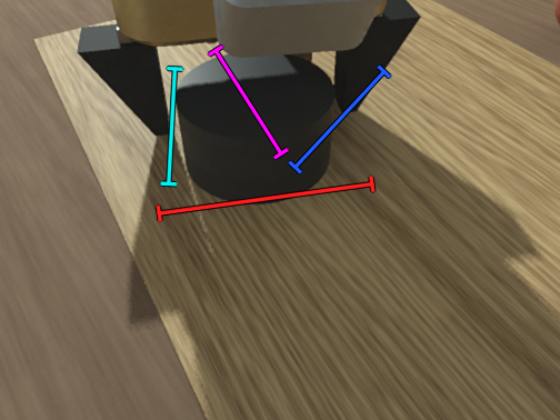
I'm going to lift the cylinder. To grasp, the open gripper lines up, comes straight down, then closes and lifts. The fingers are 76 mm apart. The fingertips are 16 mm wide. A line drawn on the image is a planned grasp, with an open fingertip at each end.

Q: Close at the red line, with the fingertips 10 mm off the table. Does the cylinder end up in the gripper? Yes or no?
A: No
